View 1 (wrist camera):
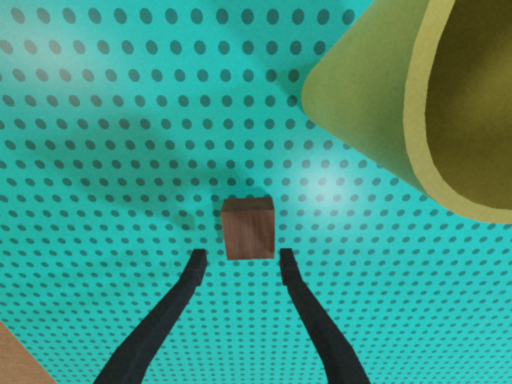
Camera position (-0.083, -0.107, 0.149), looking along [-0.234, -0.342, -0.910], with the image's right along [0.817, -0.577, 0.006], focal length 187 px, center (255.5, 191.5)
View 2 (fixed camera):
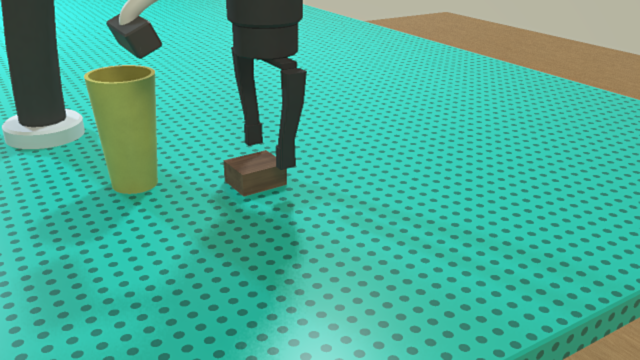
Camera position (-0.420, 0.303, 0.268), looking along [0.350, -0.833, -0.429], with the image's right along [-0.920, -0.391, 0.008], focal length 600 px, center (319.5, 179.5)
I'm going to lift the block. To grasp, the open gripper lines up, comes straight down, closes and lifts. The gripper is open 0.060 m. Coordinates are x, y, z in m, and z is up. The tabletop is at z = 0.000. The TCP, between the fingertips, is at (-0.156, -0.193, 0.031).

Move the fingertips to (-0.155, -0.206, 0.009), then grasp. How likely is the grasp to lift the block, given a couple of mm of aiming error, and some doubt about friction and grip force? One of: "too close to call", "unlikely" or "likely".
likely

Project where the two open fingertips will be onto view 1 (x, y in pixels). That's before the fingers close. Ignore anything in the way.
(221, 247) and (283, 247)

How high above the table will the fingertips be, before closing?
0.009 m
